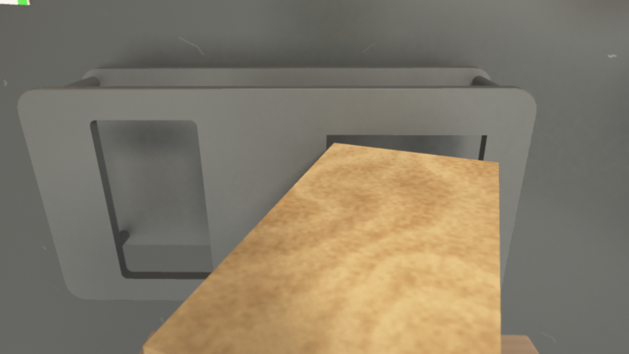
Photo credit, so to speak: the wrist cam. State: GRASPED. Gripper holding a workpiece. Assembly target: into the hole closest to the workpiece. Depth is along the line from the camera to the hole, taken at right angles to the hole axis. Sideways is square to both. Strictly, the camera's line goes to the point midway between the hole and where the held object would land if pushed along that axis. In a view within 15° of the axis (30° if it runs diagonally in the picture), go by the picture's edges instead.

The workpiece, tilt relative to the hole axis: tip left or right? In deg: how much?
right, 19°
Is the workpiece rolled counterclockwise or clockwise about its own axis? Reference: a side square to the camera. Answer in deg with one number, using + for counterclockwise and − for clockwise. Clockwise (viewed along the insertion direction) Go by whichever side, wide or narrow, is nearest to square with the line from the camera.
12
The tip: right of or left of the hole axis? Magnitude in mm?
left, 0.2 mm
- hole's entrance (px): (400, 206)
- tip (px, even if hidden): (405, 221)
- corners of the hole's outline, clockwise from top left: (326, 135), (487, 135), (466, 270), (325, 269)
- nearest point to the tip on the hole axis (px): (406, 221)
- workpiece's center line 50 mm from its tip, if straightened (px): (445, 331)
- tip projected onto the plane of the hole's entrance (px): (400, 206)
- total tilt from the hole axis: 20°
